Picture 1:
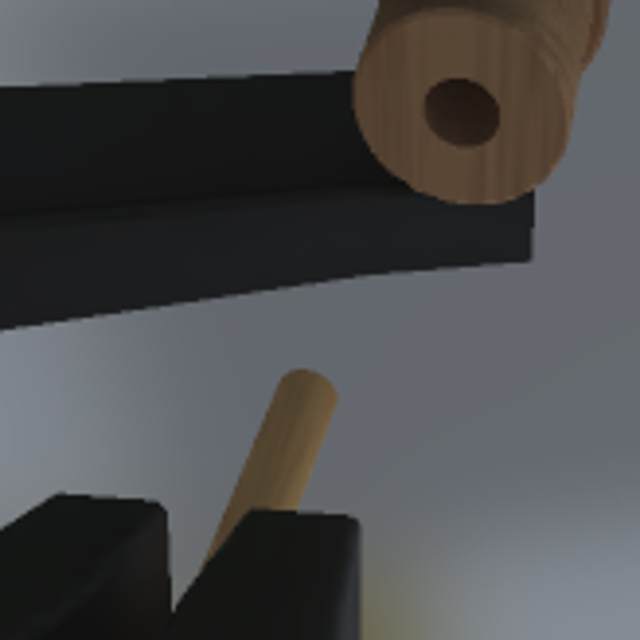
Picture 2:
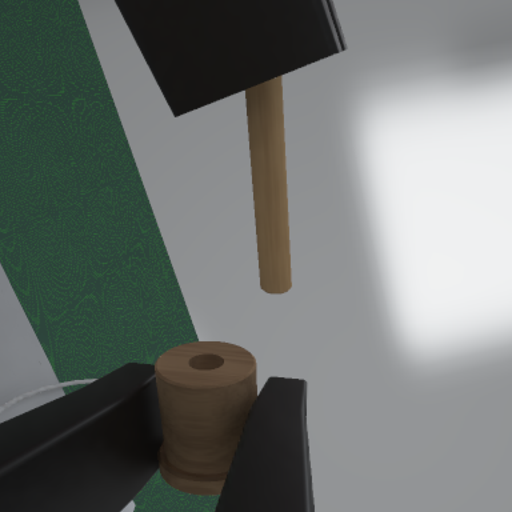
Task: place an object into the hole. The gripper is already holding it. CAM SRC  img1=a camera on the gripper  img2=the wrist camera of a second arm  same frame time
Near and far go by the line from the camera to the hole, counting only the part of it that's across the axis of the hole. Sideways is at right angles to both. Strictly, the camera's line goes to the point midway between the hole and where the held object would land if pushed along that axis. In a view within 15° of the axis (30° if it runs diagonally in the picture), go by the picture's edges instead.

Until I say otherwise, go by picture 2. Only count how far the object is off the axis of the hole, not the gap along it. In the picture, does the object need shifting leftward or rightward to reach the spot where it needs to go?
It needs shifting leftward.
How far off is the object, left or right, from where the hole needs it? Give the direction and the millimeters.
12.1 mm right
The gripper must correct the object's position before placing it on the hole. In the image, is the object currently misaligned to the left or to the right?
To the right
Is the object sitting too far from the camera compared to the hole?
No
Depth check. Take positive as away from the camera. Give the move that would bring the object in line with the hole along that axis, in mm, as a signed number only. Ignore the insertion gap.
+13.2
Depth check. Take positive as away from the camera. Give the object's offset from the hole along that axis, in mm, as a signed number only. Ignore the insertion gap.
-13.2
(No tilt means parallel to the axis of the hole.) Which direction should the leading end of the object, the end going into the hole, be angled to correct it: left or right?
left
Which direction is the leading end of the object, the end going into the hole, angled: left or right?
right
